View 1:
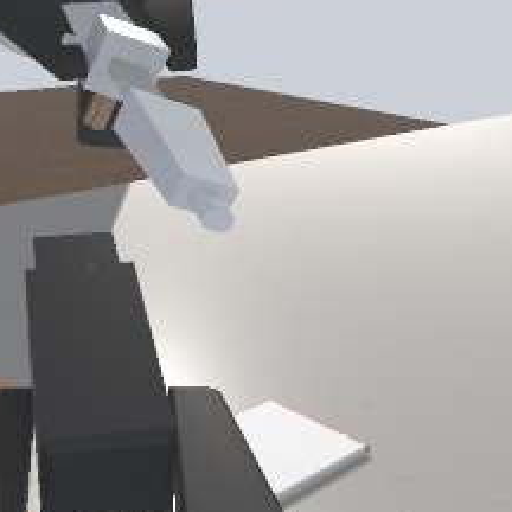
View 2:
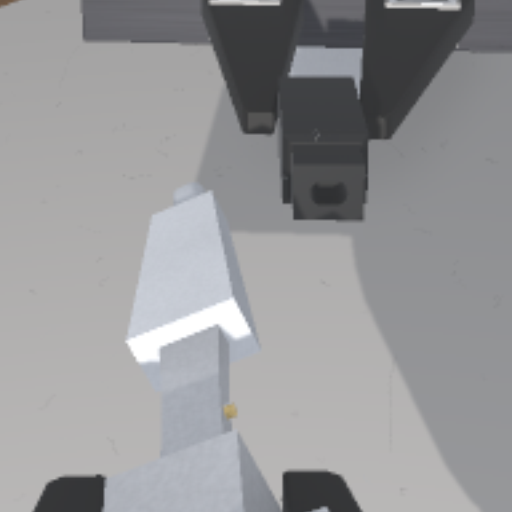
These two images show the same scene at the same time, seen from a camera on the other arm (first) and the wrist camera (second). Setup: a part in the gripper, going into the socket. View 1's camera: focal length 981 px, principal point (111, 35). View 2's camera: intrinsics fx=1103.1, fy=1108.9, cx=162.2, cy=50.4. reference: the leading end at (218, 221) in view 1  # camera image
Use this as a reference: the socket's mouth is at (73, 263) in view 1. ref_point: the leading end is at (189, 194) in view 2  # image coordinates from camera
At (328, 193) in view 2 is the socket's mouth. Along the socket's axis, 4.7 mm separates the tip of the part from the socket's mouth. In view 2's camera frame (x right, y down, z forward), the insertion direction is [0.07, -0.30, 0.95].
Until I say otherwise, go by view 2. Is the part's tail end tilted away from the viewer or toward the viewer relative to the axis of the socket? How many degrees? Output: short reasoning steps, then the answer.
Leading end at (189, 194)
50 mm back along its center line: (196, 413)
If it were straight, that would be at (165, 389)
The difference has a component of 24.8 px away from the viewer
At about 7.85 px/mm, that's 24.8 / 7.85 = 3.2 mm
Its tail end leans asin(3.2 / 50) = 4° that way, so its leading end points toward the viewer
Final answer: 4 deg away

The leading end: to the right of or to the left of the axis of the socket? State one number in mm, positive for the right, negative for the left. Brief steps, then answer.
Leading end at (189, 194), socket at (328, 193)
Gap along the axis ≈ 4.7 mm
Pushed straight in, it lands at (190, 181)
Its miss has a component of 138.1 px to the left
Scale that way ≈ 6.42 px/mm
Offset = 138.1 / 6.42 = 21.5 mm
Final answer: -21.5

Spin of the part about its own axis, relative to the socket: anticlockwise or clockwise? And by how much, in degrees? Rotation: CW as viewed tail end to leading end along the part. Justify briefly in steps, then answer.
Across its leading end, its midline runs from (174, 200) to (203, 188)
Matched to the socket, that would run from (172, 194) to (205, 193)
So it's rolled about 24° anticlockwise
Final answer: 24 deg anticlockwise

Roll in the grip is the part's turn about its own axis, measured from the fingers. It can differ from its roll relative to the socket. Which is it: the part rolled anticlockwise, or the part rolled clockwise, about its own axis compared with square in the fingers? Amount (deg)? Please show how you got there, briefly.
Across its leading end, its midline runs from (174, 200) to (203, 188)
Square in the fingers, that would run from (172, 194) to (205, 193)
So it's rolled about 24° anticlockwise
Final answer: 24 deg anticlockwise

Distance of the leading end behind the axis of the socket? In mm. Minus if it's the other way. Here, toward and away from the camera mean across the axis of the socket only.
-2.2

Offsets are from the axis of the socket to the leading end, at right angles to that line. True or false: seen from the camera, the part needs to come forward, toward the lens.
False
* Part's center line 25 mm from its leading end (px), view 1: (174, 148)
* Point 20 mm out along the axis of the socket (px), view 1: (61, 188)
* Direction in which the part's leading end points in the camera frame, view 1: [0.19, 0.31, -0.93]
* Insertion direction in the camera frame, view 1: [0.13, 0.38, -0.92]
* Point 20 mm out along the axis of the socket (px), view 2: (338, 254)
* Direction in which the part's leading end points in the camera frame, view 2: [0.01, -0.36, 0.93]
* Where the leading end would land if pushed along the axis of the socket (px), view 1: (226, 239)
